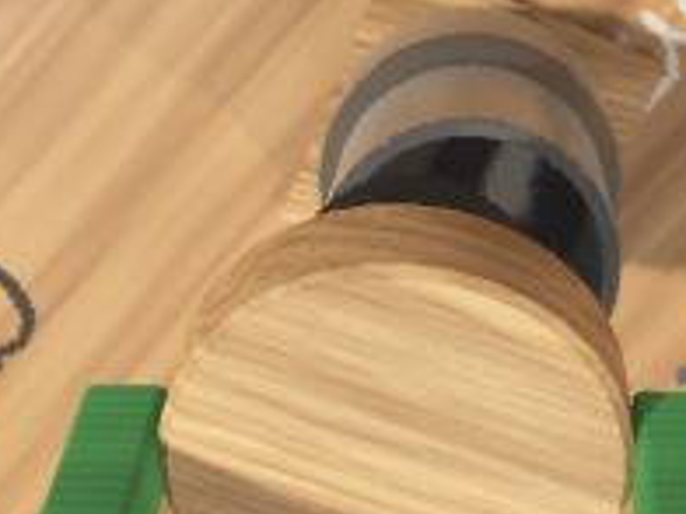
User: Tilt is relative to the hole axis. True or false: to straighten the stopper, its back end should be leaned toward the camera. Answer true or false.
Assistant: true
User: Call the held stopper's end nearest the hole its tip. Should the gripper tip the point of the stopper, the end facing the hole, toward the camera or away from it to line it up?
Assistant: Away from it
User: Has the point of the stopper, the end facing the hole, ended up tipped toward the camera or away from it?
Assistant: Toward the camera
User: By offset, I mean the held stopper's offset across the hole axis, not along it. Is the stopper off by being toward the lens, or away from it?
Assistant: Toward the lens, 3.3 mm.
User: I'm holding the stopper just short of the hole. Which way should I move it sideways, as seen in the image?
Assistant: Right.
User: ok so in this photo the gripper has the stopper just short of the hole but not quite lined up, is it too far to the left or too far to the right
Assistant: too far to the left
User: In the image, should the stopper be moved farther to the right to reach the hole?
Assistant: Yes
